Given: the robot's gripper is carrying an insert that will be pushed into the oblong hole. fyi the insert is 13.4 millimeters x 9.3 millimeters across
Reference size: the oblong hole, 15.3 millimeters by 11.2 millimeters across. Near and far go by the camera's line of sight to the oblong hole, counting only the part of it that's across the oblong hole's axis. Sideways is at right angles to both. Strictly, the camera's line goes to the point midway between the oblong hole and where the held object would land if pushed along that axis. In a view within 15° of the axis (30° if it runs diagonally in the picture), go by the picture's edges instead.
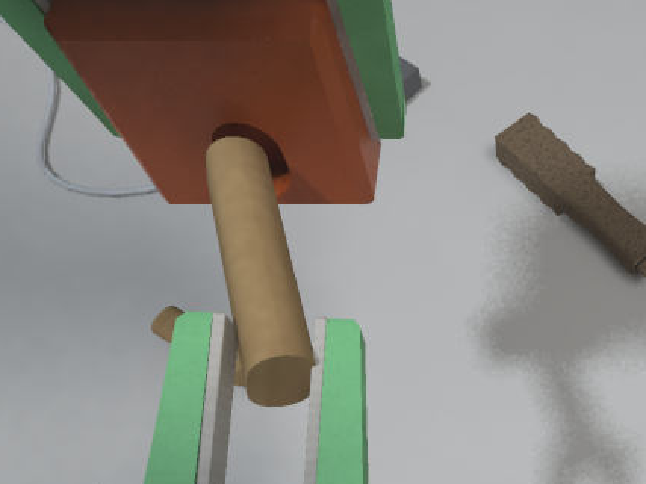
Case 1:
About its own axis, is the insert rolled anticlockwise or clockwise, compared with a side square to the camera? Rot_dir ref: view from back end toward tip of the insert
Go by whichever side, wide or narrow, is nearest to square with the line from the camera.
Clockwise
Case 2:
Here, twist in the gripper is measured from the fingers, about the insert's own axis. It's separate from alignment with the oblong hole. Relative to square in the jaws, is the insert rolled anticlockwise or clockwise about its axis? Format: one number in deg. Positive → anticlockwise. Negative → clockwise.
-14
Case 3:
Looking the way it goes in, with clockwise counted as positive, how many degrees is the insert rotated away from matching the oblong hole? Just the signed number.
+22
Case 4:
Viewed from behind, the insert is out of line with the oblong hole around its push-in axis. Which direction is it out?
Clockwise
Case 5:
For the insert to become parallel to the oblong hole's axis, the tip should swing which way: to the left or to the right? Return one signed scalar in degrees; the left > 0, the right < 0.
-17
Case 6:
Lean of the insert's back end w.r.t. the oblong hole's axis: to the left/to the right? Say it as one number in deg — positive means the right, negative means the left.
17
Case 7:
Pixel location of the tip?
[237, 171]
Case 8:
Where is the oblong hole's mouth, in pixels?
[253, 161]
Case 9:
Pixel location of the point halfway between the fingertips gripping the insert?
[276, 321]
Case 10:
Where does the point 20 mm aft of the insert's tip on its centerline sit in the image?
[257, 265]
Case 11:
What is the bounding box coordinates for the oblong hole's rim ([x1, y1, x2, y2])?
[211, 122, 291, 195]
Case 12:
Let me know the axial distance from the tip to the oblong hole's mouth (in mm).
3.7
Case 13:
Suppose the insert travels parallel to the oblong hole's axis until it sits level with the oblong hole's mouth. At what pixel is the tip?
[241, 154]
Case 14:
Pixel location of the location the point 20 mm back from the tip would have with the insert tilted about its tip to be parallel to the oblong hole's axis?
[213, 268]
